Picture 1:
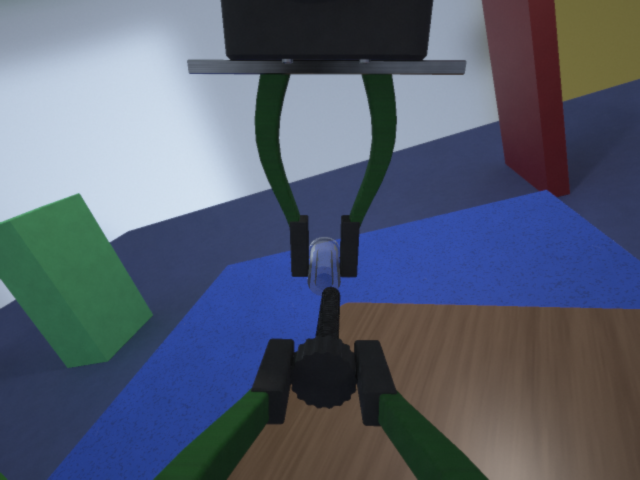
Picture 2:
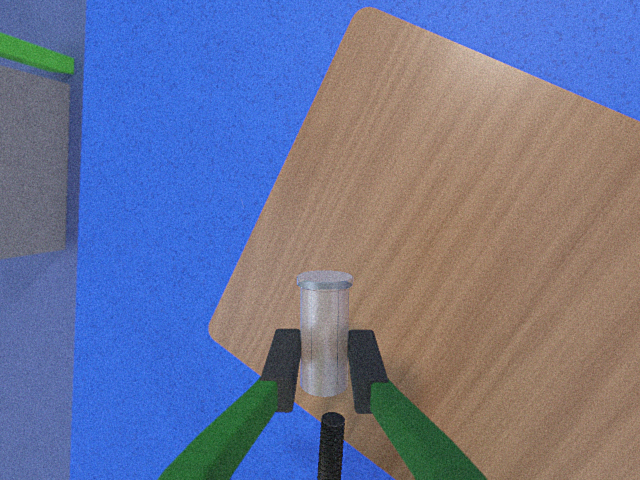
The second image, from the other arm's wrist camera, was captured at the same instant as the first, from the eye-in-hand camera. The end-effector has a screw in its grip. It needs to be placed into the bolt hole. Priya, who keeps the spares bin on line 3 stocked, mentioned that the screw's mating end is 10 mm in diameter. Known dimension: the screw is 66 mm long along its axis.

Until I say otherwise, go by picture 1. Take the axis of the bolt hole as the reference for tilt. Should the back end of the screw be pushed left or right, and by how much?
Right, 3°

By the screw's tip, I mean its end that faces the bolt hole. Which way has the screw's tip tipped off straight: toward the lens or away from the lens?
Away from the lens, by 3°.

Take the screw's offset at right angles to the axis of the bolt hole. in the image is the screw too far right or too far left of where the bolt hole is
too far right

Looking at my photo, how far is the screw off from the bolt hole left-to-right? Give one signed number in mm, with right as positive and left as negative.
+3.7 mm
